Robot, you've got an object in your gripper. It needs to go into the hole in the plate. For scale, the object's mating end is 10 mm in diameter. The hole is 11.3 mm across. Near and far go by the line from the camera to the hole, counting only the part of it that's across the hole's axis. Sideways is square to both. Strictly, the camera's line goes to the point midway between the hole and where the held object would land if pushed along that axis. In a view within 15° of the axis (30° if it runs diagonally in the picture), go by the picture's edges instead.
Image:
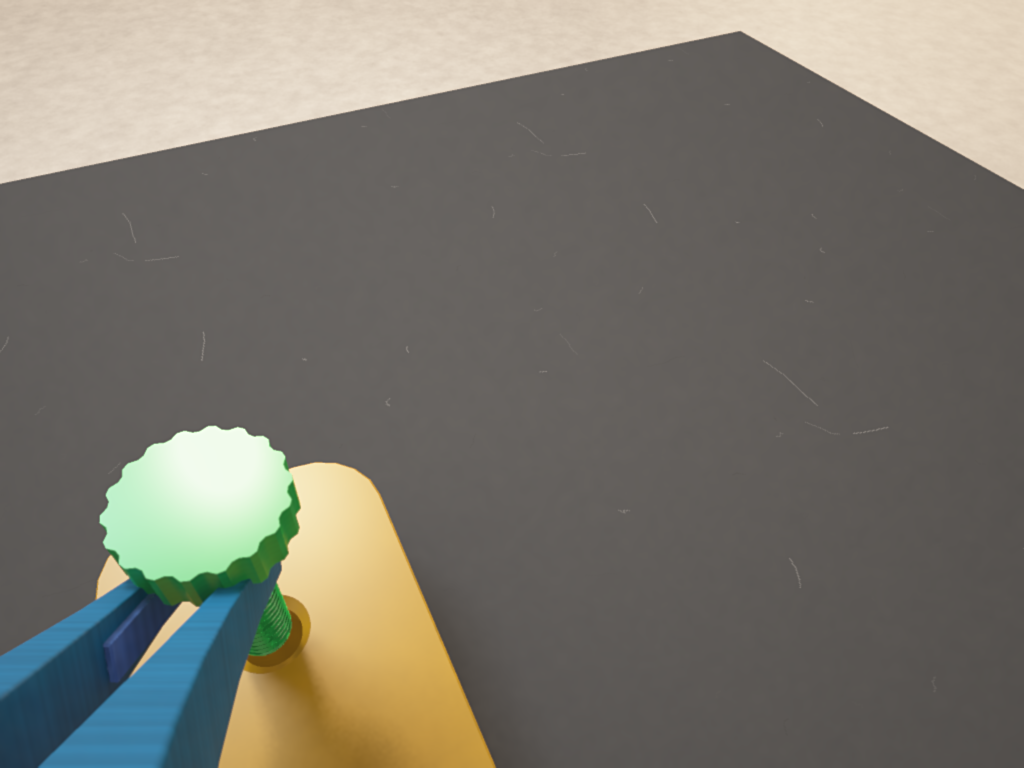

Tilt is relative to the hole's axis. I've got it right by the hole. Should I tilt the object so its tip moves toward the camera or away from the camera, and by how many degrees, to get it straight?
Tip toward the camera, 2.2°
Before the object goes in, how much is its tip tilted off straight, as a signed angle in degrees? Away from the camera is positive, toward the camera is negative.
+2.2°
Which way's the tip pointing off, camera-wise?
Away from the camera.
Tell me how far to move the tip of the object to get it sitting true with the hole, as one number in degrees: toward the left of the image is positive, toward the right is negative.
-2.1°
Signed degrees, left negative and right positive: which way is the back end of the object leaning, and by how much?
+2.1°
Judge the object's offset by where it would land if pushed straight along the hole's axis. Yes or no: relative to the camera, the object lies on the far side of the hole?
No
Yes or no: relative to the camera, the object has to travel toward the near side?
No
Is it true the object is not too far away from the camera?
Yes
